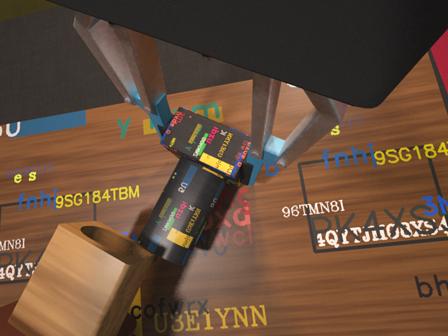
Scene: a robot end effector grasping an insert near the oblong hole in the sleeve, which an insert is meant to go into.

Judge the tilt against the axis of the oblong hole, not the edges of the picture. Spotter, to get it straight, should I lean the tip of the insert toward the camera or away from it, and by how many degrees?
Away from the camera, 2°
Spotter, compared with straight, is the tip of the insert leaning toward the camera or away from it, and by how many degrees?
Toward the camera, 2°
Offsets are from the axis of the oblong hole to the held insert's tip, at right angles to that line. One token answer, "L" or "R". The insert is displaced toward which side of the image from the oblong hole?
R
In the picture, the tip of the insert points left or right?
left
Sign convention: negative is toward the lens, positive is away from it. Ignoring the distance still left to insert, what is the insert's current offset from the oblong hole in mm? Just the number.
13.6
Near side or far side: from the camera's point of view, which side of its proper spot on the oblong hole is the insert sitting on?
Far side
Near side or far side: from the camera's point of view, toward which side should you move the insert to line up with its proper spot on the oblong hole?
Near side
